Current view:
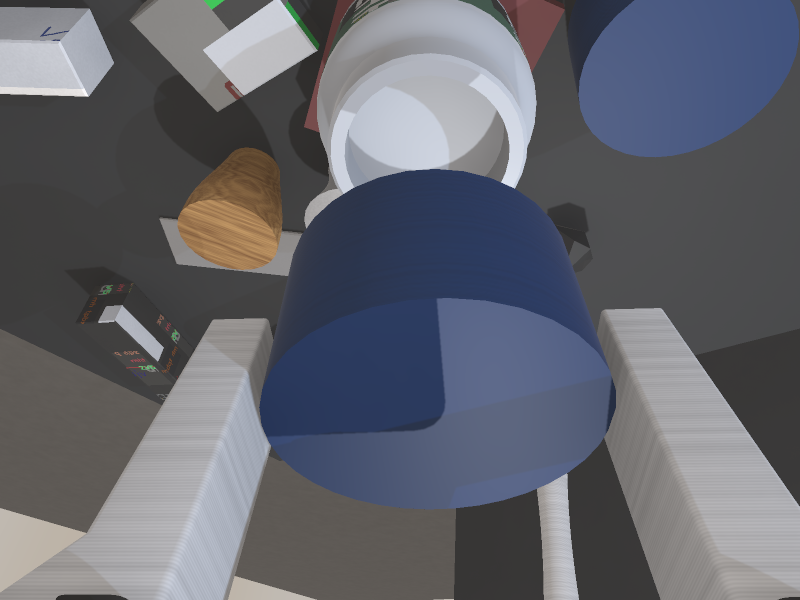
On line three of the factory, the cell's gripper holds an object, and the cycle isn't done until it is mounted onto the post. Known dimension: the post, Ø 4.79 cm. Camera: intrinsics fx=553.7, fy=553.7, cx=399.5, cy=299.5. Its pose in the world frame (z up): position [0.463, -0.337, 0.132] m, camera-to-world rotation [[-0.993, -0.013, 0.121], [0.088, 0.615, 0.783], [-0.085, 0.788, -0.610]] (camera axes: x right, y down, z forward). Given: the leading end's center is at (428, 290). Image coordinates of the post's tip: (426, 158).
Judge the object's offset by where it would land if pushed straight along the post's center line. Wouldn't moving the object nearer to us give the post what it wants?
Yes

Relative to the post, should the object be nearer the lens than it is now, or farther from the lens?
Nearer
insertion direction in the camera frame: [0.02, -0.68, 0.74]
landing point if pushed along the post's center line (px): (426, 175)

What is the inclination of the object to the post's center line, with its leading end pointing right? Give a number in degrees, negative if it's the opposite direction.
-1

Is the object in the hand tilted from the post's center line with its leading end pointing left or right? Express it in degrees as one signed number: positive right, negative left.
-1

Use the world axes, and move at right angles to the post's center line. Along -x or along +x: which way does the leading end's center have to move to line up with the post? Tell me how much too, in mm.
-x, 0.3 mm
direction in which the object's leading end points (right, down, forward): [0.00, -0.68, 0.73]
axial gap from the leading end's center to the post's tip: 42.5 mm

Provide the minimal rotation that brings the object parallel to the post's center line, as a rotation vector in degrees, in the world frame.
[0, 1, 0]

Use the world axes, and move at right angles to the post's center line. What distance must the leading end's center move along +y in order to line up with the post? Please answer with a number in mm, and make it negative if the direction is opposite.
-4.6
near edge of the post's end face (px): (424, 59)
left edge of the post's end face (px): (331, 161)

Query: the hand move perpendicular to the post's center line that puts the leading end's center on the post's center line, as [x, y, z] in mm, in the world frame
[-0.3, -4.6, -0.8]
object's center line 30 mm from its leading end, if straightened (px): (431, 424)
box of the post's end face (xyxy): [331, 59, 523, 236]
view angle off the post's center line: 28°
